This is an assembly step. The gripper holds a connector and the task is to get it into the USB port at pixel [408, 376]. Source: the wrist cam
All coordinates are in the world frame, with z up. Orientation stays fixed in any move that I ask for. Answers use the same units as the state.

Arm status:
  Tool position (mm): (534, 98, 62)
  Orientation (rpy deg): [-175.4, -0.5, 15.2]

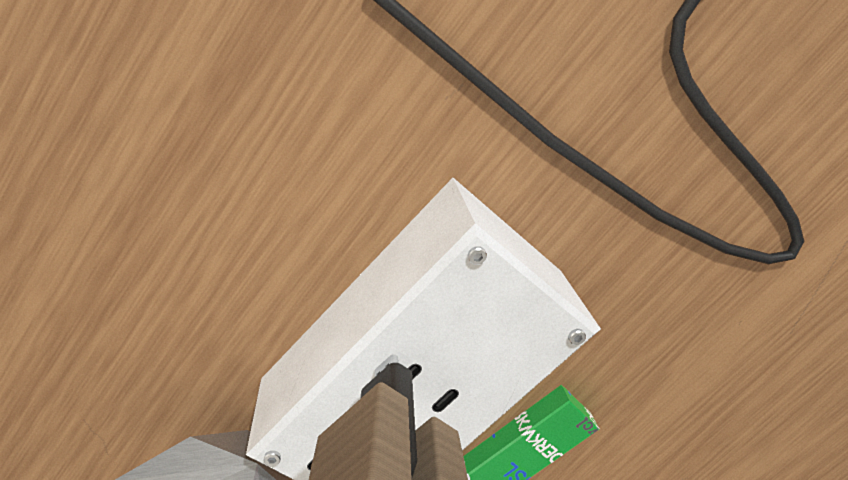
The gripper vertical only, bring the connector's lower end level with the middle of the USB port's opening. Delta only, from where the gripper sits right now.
(0, 0, 0)
